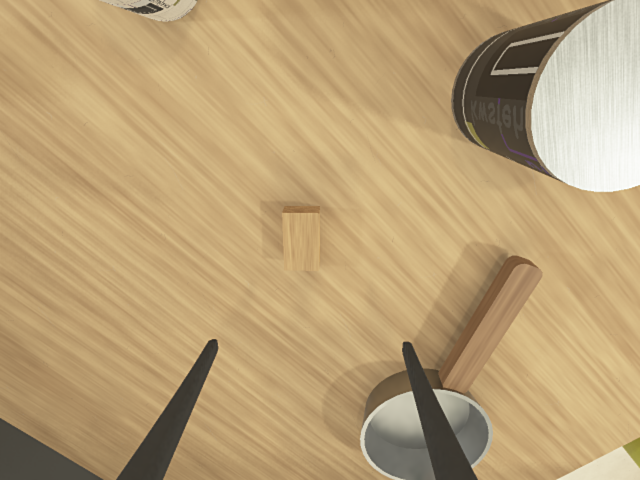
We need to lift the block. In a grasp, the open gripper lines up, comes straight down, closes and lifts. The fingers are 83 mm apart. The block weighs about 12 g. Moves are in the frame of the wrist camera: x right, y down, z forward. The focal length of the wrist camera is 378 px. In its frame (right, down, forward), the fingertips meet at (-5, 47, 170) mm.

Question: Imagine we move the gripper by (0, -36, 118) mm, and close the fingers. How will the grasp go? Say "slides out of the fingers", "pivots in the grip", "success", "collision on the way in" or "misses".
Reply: success

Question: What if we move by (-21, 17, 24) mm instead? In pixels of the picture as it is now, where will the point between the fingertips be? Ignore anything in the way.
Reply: (269, 366)

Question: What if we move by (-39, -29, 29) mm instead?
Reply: (235, 275)

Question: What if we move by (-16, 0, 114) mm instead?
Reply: (292, 303)

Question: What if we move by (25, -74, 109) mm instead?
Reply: (348, 204)
